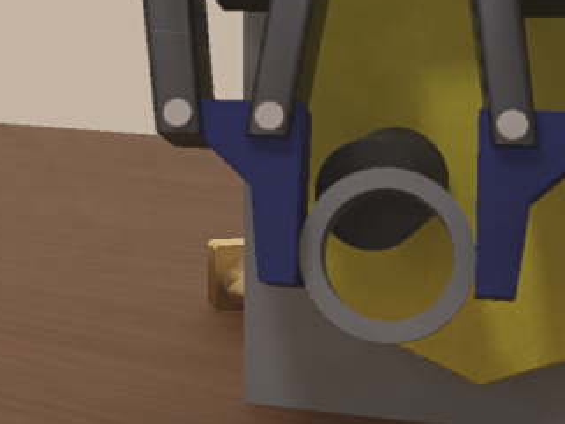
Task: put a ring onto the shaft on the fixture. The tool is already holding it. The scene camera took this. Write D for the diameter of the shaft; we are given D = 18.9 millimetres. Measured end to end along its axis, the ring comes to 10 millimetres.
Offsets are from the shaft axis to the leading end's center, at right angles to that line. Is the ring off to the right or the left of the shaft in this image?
The right
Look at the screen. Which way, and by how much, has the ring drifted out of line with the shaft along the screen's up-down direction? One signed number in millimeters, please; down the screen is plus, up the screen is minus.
+9.6 mm
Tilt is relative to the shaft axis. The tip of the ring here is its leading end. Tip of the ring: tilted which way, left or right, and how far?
9° to the left
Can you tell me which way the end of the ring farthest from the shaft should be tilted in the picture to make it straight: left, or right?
Left
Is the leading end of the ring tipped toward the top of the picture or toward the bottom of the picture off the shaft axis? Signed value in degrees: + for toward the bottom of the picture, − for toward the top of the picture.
15
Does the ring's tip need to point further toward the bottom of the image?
No
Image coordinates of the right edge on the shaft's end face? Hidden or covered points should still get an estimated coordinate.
(425, 198)
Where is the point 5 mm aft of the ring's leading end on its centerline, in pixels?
(388, 256)
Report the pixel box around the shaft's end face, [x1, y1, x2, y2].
[315, 139, 425, 250]
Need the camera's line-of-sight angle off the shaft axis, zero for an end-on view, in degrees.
15°
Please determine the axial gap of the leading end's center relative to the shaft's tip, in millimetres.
4.2 mm
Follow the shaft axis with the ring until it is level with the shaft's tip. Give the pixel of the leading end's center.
(394, 253)
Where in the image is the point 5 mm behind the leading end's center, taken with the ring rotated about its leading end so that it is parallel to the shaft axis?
(382, 263)
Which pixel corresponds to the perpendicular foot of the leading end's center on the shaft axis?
(363, 198)
